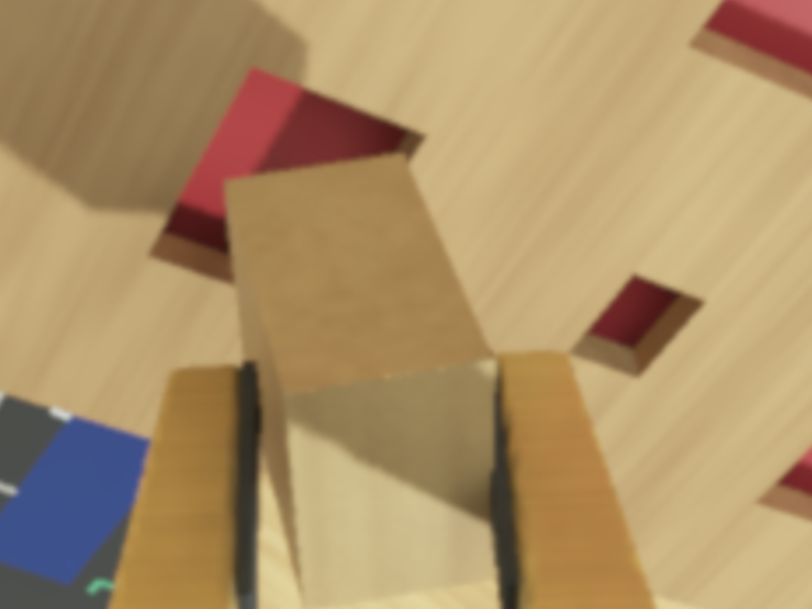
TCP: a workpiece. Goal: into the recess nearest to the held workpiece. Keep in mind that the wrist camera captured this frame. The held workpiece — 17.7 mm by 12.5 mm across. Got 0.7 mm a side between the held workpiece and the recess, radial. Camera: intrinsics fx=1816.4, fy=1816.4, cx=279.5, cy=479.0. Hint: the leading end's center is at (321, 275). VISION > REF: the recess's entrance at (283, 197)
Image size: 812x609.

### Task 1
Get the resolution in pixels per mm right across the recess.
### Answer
13.5
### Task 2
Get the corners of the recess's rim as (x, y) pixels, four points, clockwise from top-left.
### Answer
(252, 65), (428, 135), (310, 313), (146, 256)
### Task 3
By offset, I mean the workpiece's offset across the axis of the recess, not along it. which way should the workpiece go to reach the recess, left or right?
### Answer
left
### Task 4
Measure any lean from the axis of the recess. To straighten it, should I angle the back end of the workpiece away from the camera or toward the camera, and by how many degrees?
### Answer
Away from the camera, 8 degrees
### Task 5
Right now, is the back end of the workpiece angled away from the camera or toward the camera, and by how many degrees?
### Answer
Toward the camera, 8 degrees
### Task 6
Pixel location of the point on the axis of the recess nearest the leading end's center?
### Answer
(284, 271)
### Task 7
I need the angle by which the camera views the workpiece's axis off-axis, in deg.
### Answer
35
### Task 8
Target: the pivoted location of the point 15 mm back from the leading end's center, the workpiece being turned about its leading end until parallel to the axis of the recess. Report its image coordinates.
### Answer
(326, 428)
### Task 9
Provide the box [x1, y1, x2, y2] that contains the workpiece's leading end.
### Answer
[223, 153, 410, 387]
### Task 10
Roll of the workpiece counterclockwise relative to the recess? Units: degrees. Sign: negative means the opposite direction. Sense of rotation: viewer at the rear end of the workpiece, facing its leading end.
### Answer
+29
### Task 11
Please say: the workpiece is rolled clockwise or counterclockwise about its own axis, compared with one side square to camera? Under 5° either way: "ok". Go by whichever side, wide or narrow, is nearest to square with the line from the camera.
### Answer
Clockwise
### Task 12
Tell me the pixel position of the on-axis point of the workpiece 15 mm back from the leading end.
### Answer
(363, 400)
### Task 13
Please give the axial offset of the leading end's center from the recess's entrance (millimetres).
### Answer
8.1
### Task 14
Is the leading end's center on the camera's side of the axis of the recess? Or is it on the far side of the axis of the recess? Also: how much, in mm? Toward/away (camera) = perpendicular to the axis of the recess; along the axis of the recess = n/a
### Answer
0.5 mm to the far side
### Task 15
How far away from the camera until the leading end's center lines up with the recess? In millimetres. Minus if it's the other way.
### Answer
-0.5
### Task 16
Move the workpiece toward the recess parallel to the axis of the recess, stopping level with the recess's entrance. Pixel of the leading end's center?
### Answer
(319, 201)
